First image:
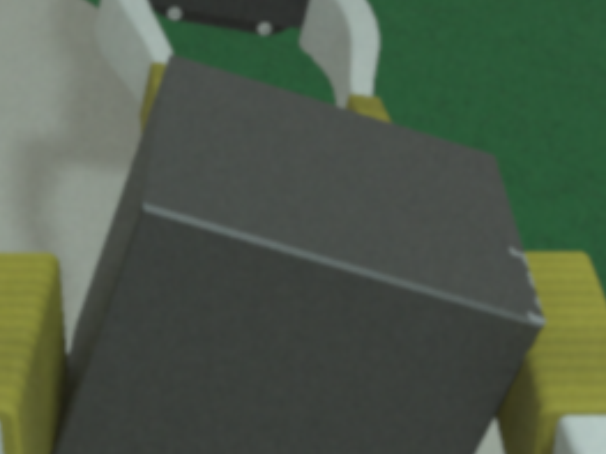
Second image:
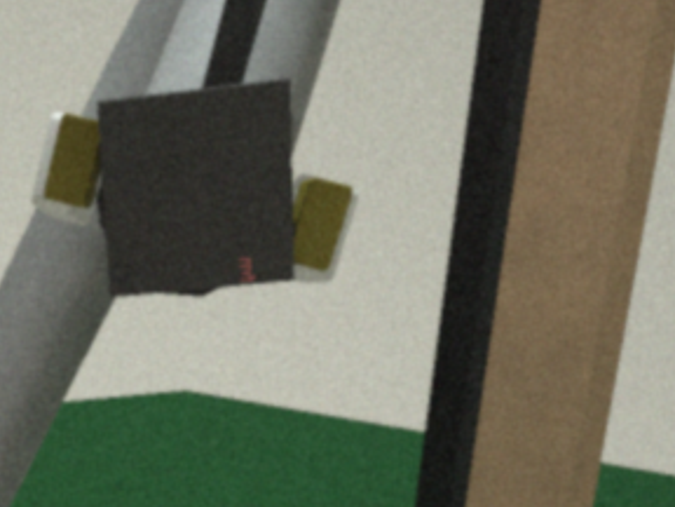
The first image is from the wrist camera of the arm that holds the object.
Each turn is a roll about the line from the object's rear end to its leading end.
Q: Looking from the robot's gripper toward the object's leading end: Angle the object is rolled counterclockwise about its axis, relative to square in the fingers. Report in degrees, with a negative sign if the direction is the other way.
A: -19
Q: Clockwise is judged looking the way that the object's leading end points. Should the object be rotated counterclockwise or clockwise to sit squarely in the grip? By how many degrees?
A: 19° counterclockwise
